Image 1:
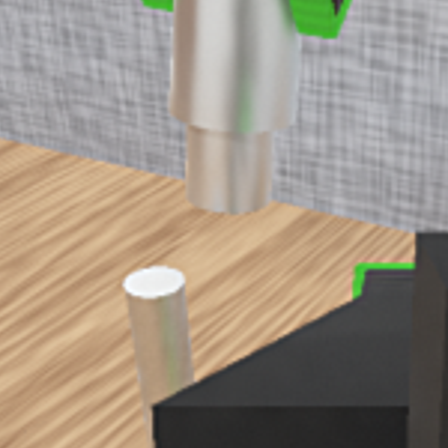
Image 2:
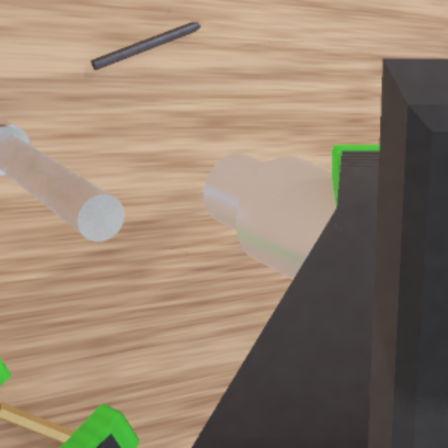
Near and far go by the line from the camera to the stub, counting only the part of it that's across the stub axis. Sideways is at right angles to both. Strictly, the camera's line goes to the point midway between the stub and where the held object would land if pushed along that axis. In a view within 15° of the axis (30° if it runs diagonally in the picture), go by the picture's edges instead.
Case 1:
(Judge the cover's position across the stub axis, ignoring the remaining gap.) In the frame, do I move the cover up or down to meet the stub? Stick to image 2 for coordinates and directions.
down
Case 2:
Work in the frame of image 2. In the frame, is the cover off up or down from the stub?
up
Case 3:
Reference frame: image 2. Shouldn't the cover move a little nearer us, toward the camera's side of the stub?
Yes
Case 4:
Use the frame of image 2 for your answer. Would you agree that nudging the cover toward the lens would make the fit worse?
No
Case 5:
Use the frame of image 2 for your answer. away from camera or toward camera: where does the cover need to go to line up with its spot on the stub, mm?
toward camera, 20 mm
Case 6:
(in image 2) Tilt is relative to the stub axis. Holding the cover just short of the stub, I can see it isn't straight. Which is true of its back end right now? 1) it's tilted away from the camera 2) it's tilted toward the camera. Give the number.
1
